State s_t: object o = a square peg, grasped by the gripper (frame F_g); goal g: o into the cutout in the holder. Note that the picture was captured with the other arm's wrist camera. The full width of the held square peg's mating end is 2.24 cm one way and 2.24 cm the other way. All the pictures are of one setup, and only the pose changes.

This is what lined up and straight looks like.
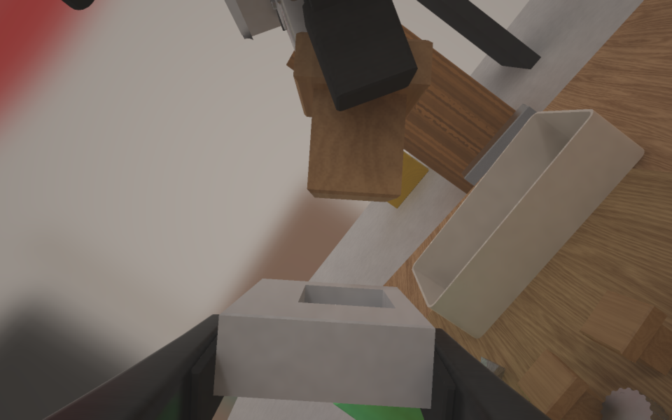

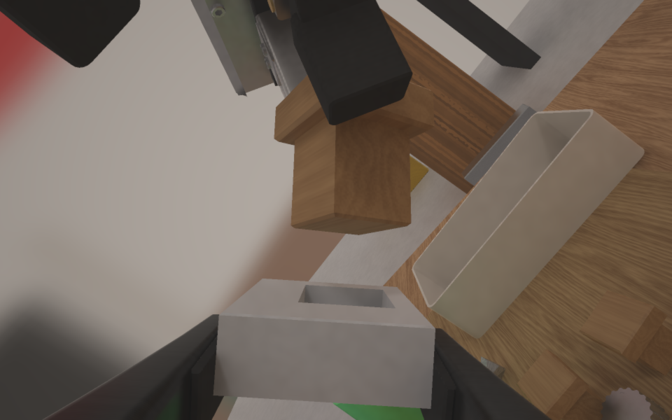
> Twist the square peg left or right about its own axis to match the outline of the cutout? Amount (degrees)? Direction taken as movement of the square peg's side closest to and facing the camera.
31 deg left
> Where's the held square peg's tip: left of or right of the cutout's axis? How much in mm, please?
0 mm
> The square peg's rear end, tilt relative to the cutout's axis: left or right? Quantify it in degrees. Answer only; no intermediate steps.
3 deg left
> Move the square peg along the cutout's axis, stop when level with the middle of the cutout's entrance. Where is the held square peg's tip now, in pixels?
x=344, y=298
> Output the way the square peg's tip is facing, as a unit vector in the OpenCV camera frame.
[-0.02, 0.98, -0.20]
